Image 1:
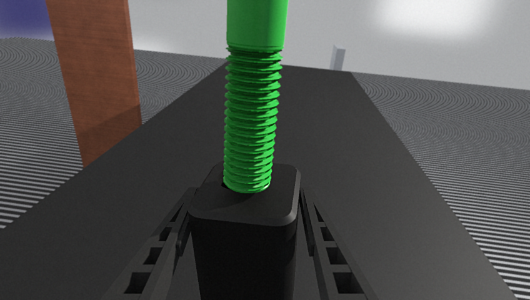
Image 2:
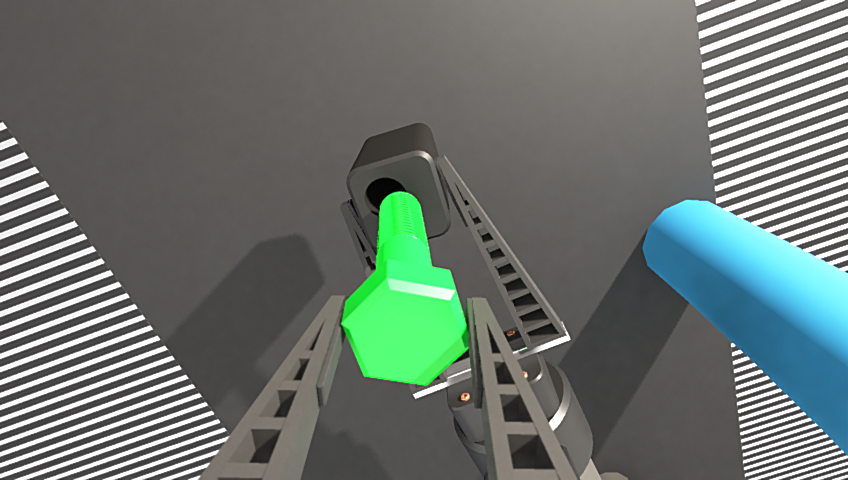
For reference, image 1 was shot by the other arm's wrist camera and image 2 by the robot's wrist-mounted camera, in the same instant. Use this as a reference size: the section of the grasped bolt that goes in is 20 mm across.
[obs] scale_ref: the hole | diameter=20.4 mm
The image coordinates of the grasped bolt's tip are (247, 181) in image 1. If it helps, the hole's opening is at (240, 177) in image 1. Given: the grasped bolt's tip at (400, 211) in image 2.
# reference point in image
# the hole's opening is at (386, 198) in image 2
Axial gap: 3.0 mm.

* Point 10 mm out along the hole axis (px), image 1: (239, 157)
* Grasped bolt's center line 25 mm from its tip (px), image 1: (250, 125)
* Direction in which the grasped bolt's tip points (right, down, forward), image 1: [-0.08, 0.90, 0.43]
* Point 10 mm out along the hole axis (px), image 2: (384, 205)
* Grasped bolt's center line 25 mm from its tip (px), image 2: (401, 230)
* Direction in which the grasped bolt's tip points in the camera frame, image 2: [-0.07, -0.38, 0.92]
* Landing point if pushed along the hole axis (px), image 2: (400, 209)
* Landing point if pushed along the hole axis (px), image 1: (247, 187)
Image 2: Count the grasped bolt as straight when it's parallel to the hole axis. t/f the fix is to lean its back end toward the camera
false
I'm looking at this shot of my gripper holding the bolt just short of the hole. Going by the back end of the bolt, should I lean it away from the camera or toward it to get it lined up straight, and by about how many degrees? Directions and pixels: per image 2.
Away from the camera, 3.1°
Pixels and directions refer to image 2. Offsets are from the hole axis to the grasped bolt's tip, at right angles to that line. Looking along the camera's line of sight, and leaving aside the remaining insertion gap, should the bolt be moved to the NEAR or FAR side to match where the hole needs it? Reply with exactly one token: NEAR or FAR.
NEAR
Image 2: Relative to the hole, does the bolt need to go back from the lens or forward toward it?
Forward toward the lens, 4.2 mm.
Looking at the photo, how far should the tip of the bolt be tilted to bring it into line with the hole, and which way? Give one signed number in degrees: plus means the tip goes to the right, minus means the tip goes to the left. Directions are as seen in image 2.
3.4°
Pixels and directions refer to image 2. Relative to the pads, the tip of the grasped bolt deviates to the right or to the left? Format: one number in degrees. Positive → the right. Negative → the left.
-5.2
